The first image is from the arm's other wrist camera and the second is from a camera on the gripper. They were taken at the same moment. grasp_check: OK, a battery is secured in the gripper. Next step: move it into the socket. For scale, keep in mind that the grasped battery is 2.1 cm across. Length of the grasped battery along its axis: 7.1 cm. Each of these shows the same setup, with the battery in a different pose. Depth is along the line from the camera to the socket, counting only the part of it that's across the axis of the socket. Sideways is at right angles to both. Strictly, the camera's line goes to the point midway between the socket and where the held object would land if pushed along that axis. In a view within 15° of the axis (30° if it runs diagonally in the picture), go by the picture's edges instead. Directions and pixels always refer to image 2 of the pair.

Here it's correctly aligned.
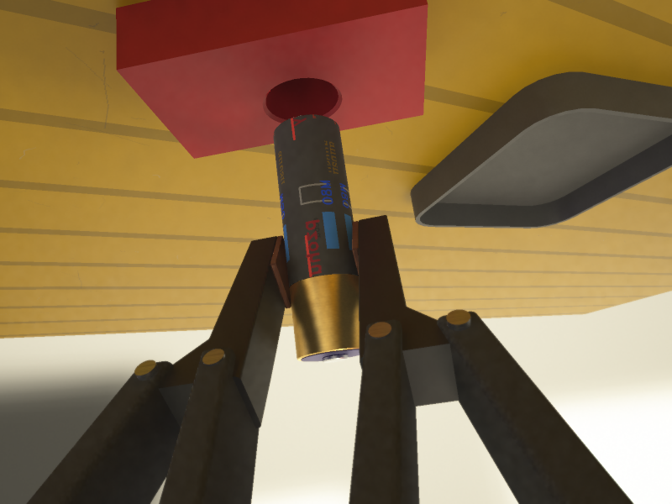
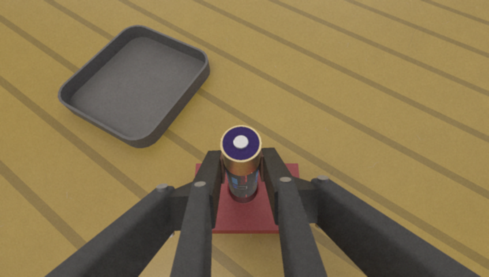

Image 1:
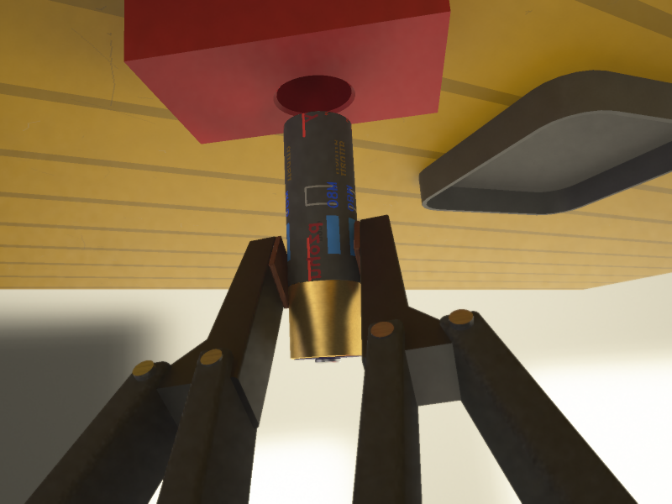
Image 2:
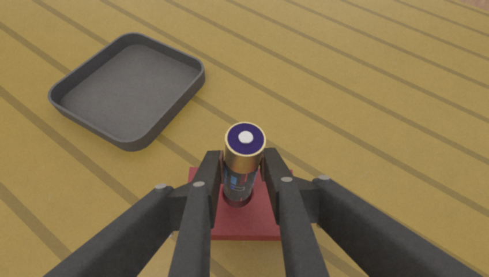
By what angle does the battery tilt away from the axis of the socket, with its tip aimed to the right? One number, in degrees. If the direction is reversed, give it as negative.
-1.7
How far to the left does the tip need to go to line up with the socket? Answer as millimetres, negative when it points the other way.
0
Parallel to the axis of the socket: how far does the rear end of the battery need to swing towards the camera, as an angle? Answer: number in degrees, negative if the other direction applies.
0.1
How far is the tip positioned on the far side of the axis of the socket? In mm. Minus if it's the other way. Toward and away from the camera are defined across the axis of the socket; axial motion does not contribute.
0

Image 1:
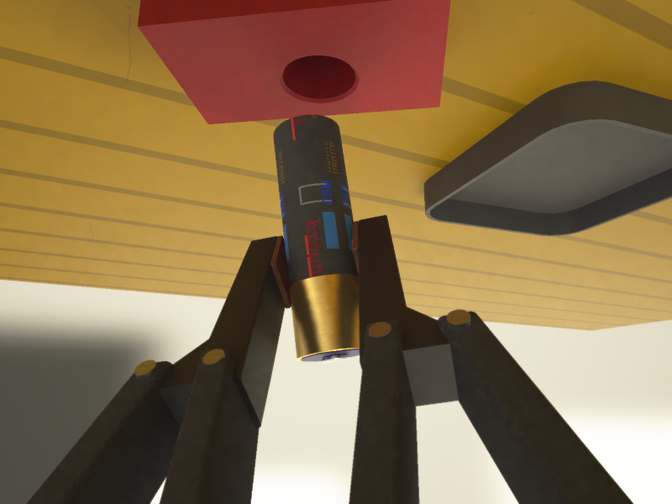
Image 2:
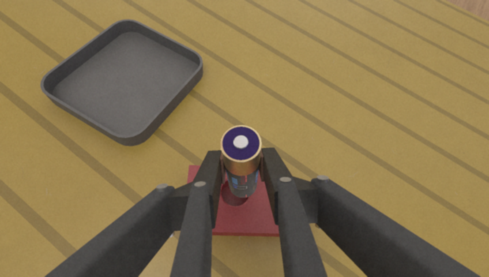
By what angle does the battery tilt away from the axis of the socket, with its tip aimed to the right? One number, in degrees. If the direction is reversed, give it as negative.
6.9
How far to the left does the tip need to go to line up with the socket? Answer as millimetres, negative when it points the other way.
4
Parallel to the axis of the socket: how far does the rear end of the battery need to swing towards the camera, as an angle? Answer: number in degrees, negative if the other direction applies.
-2.8
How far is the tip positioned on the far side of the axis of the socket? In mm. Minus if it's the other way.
2

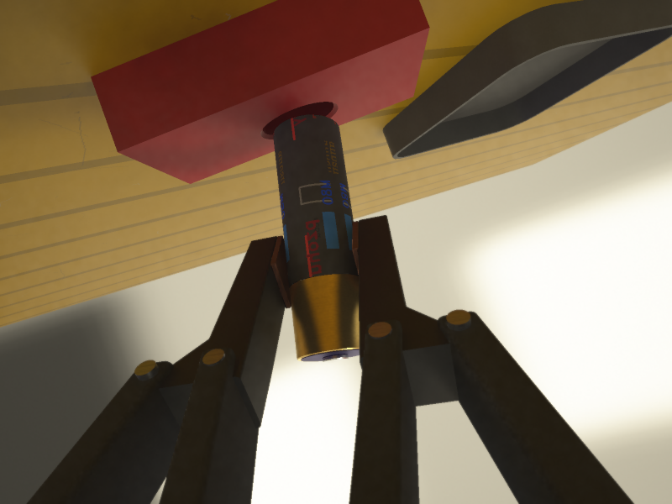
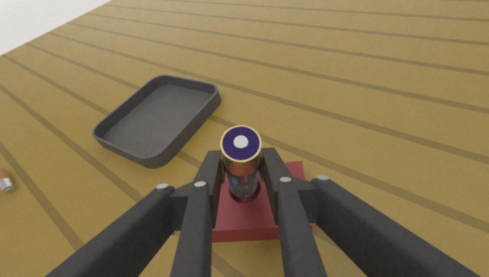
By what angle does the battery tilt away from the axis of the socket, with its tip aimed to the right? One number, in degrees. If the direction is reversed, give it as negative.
-5.2
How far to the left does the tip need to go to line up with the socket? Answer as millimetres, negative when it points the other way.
0
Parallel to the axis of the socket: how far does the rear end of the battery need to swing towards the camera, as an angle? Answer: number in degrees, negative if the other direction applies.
-18.7
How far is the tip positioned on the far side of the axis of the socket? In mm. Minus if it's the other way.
2

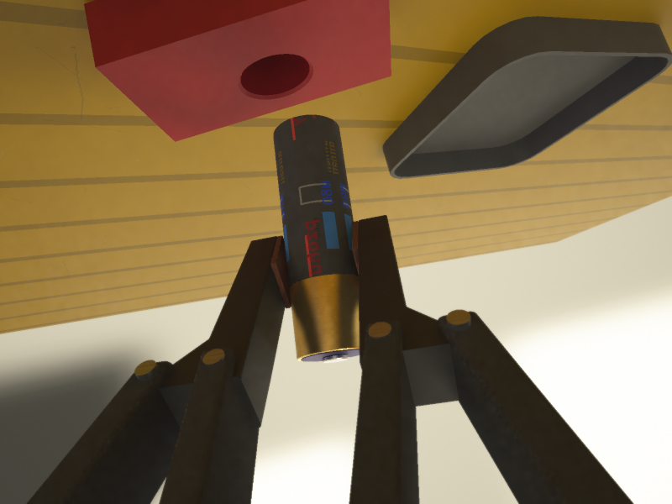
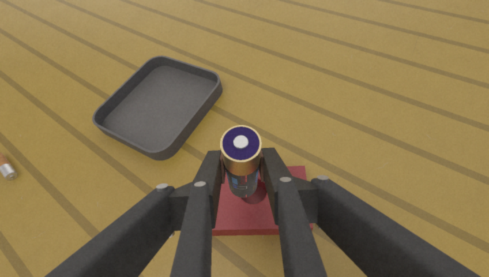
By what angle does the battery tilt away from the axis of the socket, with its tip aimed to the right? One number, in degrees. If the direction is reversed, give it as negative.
-4.7
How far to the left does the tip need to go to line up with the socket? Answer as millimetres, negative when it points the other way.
-6
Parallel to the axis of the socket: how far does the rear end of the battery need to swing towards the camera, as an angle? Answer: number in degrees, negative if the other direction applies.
-7.5
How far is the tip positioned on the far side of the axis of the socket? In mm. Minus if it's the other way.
-3

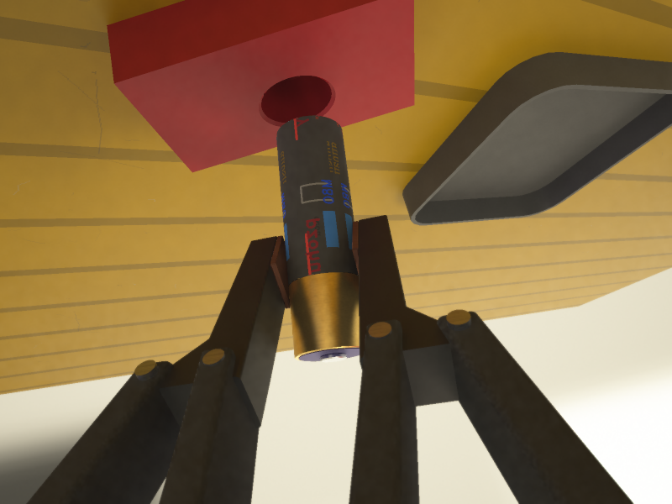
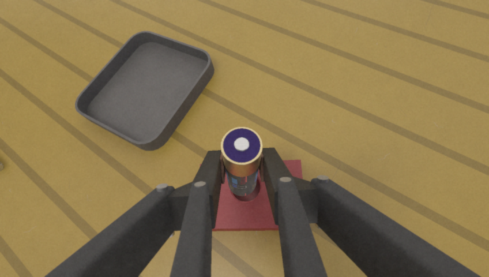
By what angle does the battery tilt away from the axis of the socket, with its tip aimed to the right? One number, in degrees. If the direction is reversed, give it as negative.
-7.0
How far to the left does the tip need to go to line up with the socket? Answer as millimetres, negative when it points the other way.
-1
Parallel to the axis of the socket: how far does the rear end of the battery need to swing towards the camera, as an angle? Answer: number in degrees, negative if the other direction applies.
-3.7
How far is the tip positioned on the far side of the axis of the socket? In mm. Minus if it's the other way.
1
